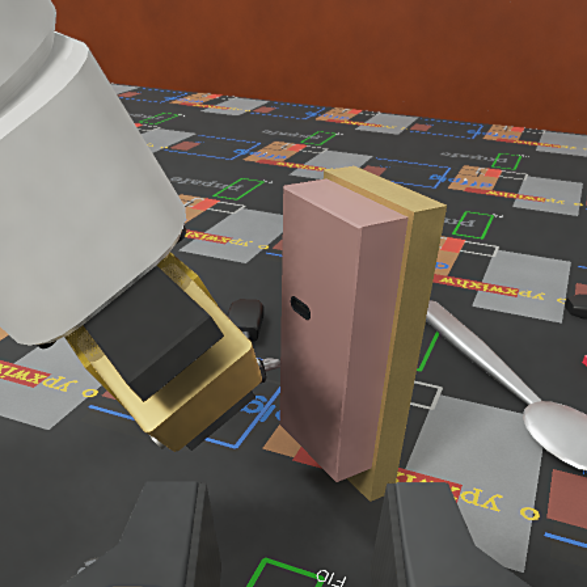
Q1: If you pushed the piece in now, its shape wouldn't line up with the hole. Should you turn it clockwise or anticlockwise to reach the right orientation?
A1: Turn it clockwise.
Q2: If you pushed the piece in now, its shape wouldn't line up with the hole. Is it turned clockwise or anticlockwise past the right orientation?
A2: It's turned anticlockwise past it.
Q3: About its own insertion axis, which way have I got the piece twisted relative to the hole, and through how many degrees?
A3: Counterclockwise, through 24 degrees.
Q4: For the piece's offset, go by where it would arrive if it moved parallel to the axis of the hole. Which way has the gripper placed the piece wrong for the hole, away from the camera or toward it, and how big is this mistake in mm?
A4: Away from the camera, 21 mm.
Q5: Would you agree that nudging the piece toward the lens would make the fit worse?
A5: No
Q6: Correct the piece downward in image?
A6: No
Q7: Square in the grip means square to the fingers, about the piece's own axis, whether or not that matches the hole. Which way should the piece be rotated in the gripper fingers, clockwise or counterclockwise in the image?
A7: Clockwise
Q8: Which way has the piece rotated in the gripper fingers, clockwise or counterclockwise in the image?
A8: Counterclockwise
